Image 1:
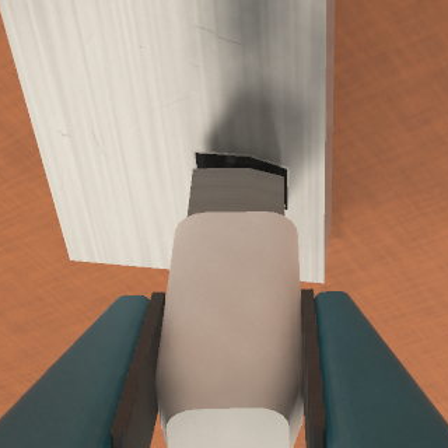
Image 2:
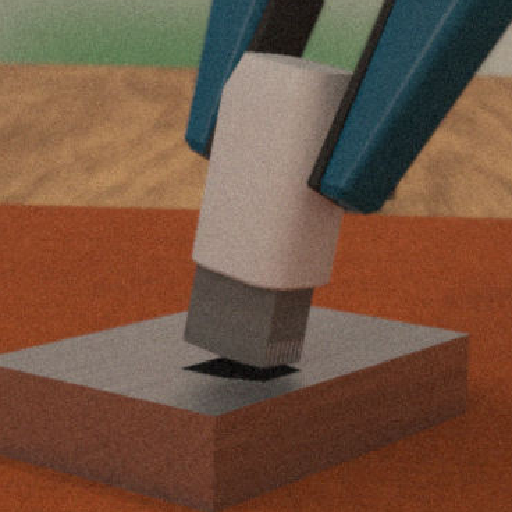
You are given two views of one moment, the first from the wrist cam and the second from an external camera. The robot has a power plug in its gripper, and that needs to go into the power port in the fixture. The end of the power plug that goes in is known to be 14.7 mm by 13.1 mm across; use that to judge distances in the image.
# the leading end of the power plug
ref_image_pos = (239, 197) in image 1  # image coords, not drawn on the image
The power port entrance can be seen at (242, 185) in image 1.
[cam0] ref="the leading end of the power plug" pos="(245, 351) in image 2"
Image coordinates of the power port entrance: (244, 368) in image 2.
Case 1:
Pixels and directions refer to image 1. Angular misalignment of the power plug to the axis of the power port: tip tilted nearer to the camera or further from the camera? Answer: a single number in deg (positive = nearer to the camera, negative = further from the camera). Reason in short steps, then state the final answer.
If it were straight, the power plug would be seen about 46° from end-on
It's seen about 41° from end-on
Its tail end leans 46 - 41 = 5° nearer to the camera, so its tip points further from the camera
=> -5
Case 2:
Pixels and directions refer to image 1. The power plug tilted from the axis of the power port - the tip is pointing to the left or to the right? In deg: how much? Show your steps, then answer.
Tip at (239, 197)
30 mm back along its center line: (233, 340)
If it were straight, that would be at (200, 349)
The difference has a component of 29.1 px to the right
At about 7.23 px/mm, that's 29.1 / 7.23 = 4.0 mm
Its tail end leans asin(4.0 / 30) = 8° that way, so its tip points to the left
=> 8° left
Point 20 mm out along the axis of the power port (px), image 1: (219, 277)
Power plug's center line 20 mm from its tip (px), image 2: (268, 227)
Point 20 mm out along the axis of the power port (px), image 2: (246, 242)
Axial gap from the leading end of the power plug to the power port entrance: 2.8 mm
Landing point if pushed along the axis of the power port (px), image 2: (244, 368)
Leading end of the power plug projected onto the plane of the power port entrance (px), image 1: (242, 185)
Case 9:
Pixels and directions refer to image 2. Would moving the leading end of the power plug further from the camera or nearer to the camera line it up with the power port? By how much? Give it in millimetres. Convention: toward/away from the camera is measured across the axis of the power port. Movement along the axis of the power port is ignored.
0.0 mm
